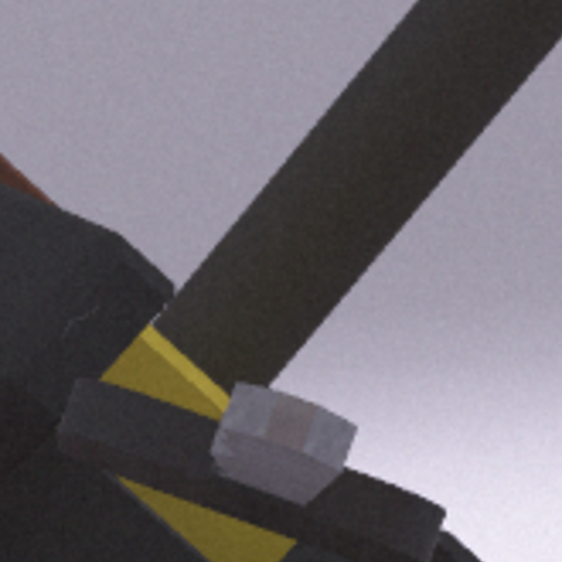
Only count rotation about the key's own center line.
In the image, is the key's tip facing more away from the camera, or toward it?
toward
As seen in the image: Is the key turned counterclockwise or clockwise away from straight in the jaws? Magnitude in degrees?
counterclockwise, 22 degrees
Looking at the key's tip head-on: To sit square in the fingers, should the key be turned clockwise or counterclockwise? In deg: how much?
clockwise, 22 degrees
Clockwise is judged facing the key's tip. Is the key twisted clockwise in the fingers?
no
